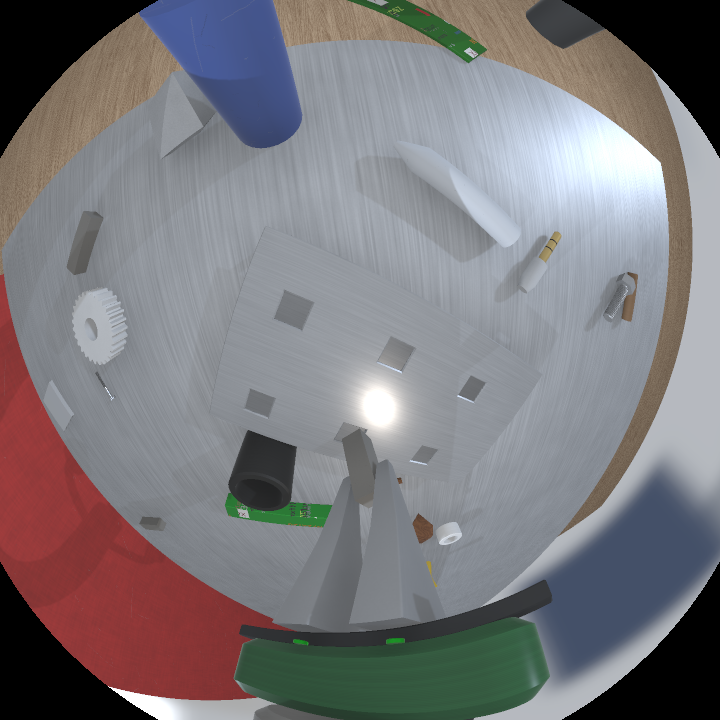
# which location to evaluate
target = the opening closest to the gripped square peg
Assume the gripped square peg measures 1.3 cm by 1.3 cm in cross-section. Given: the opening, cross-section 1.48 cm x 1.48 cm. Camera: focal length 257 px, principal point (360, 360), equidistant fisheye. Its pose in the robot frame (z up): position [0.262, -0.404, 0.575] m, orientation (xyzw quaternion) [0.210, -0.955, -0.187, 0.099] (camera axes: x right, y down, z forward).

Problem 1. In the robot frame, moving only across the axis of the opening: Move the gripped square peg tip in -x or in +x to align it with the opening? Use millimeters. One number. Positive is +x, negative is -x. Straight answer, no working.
3

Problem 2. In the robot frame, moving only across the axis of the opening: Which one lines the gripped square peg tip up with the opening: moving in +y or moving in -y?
+y

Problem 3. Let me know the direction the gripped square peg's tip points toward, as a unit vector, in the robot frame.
[0.12, -0.05, -0.99]

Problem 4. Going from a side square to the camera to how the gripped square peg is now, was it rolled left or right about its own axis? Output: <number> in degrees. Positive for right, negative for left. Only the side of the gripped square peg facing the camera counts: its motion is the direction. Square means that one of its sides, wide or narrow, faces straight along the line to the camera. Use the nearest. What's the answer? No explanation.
-23

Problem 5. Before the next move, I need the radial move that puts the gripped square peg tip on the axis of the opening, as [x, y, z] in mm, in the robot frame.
[3.3, 1.4, 0.0]

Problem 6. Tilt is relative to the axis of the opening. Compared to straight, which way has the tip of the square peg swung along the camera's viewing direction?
Toward the camera

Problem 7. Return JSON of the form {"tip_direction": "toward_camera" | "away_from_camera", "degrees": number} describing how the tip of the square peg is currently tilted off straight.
{"tip_direction": "toward_camera", "degrees": 6}

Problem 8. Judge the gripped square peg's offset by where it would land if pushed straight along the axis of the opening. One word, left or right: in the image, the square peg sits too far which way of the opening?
right

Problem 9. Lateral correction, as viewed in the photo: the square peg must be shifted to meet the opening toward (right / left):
Left

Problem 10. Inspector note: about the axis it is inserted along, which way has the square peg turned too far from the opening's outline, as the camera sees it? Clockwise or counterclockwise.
clockwise

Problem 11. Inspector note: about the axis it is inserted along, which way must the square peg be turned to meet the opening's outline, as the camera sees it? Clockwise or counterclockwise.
counterclockwise

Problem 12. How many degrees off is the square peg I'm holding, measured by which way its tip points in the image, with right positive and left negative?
-4°

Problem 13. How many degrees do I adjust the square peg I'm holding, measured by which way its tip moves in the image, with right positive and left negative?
4°

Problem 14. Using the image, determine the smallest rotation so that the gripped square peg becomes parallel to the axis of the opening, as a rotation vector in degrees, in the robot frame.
[3, 7, 0]

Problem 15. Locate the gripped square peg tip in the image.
(356, 439)

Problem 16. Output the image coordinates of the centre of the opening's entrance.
(350, 435)

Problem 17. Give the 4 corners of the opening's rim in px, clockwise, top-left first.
(344, 423), (366, 430), (355, 446), (334, 440)

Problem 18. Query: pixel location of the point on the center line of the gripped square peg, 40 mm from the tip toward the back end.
(371, 494)

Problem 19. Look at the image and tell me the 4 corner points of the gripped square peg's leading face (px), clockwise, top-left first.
(341, 438), (359, 428), (371, 439), (353, 449)

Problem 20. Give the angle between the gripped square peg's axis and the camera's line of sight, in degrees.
48°

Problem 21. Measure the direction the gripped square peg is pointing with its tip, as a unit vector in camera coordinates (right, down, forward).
[-0.19, -0.48, 0.86]

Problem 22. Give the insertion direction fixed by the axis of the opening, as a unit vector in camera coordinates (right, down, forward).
[-0.11, -0.40, 0.91]

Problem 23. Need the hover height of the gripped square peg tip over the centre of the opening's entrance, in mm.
4 mm

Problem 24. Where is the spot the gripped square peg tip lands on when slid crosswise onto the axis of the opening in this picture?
(350, 439)

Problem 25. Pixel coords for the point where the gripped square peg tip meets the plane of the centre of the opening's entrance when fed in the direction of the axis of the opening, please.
(356, 435)
